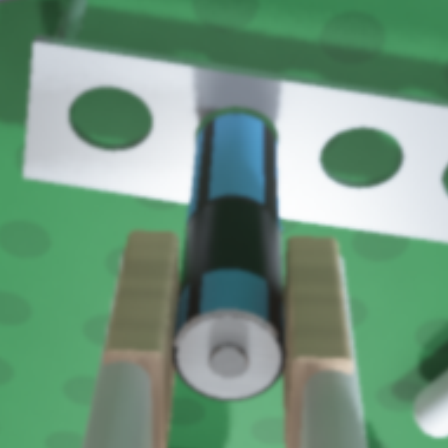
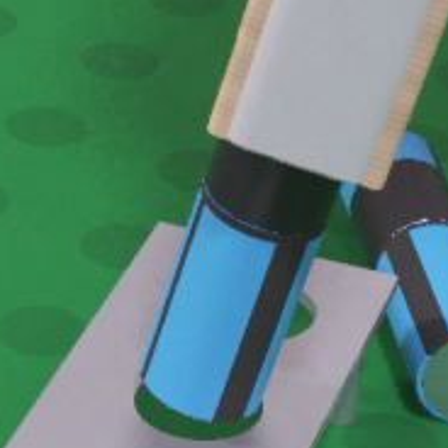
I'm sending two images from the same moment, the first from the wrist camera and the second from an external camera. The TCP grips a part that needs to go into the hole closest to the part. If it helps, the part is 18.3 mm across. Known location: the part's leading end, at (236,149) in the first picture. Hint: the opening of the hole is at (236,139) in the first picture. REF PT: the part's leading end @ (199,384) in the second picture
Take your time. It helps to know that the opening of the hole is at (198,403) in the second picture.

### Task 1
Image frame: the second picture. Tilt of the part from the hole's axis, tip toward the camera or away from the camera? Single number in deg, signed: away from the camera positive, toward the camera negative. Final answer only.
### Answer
+2
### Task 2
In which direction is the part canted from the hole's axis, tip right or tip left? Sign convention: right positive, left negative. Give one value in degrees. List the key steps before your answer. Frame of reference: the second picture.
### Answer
Tip at (199,384)
30 mm back along its center line: (259,216)
If it were straight, that would be at (215,205)
The difference has a component of 45.6 px right
At about 7.2 px/mm, that's 45.6 / 7.2 = 6.3 mm
Its back end leans asin(6.3 / 30) = 12° that way, so its tip points left
Final answer: -12
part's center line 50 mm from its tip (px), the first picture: (231,297)
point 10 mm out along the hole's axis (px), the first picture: (235,170)
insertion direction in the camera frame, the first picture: [0.05, -0.56, 0.83]
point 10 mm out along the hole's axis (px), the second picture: (203,345)
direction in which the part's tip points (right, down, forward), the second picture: [-0.28, 0.77, 0.58]
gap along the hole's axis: 3.3 mm
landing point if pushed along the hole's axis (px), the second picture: (198,403)
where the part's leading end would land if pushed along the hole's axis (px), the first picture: (236,139)
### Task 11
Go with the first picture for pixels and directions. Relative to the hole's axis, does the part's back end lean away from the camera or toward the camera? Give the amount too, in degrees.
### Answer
toward, 12°
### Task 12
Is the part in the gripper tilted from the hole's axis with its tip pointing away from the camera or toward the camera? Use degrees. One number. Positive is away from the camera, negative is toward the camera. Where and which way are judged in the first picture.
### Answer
+12
